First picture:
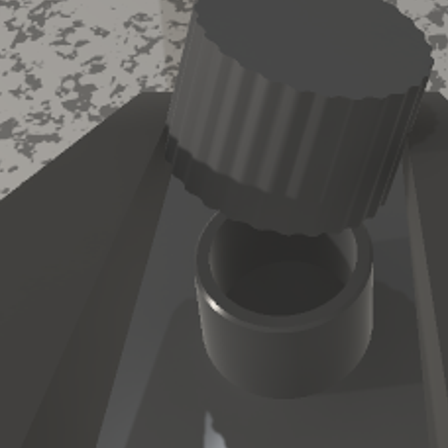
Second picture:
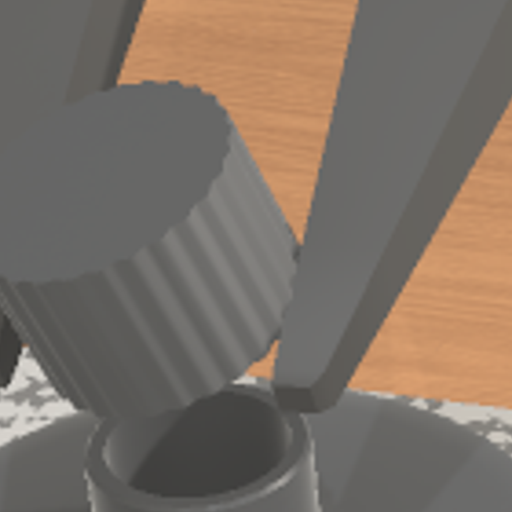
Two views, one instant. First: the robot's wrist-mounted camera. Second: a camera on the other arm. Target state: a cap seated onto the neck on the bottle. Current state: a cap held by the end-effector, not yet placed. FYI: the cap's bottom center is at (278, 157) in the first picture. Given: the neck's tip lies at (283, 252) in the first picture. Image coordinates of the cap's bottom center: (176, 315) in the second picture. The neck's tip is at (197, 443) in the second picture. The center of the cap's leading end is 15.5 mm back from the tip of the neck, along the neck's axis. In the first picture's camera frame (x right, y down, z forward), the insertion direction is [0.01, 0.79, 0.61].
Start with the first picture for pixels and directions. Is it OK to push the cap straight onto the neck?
Not yet. Tilt the cap's upper end 16° left and 11° towards the camera, pivoting on its bottom. Move the cap 1.4 mm towards the camera. Then slide it straight on.
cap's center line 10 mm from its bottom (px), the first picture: (299, 84)
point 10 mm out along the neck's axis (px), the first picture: (279, 198)
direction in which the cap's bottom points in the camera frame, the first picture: [-0.26, 0.87, 0.42]
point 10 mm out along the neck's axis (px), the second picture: (186, 356)
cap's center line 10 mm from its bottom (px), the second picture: (131, 238)
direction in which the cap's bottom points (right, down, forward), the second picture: [0.32, 0.67, 0.67]
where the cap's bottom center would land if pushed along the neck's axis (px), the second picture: (194, 451)
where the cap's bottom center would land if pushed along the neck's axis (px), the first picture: (283, 243)
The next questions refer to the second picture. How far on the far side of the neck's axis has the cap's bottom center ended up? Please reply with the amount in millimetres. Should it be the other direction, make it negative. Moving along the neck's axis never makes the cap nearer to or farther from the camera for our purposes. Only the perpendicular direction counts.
-1.3
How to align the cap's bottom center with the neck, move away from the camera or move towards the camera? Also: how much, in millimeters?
1.3 mm away
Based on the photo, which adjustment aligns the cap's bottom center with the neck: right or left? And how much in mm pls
0.4 mm right
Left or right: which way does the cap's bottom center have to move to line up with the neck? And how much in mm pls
0.4 mm right
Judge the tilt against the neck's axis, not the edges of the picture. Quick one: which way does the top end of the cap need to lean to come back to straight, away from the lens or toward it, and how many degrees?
Away from the lens, 6°
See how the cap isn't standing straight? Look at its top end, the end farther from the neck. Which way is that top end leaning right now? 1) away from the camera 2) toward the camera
2
